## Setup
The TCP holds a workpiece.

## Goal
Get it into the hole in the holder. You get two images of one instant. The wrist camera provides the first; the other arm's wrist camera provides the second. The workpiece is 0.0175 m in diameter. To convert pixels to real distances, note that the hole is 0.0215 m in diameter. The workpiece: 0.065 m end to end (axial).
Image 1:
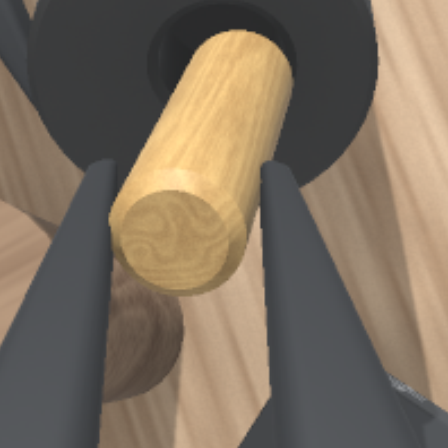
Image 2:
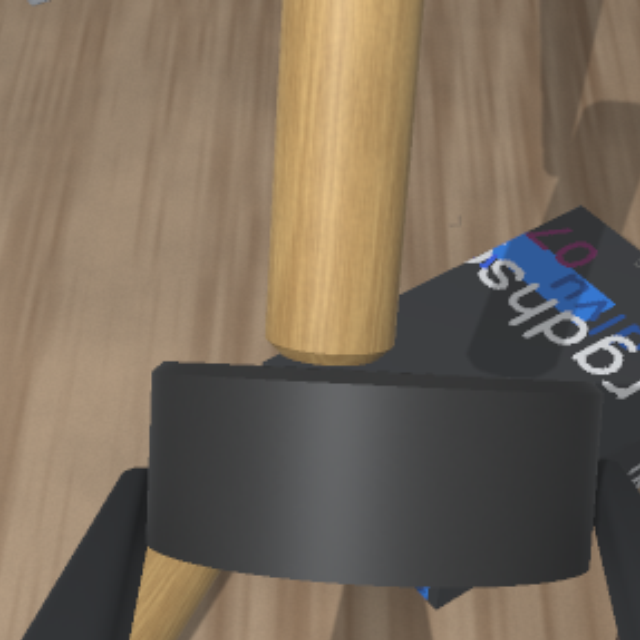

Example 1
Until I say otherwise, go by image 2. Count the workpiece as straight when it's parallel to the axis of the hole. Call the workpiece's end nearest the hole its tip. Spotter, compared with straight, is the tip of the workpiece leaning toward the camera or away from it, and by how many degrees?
Away from the camera, 14°
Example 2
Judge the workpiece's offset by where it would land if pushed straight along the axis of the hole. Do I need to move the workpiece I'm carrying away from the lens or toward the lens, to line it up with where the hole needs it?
I need to move it toward the lens.
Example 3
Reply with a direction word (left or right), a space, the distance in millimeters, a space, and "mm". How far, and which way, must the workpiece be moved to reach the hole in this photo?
right 2.5 mm
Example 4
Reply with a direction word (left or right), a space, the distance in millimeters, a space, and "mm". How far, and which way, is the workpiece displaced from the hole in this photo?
left 2.5 mm
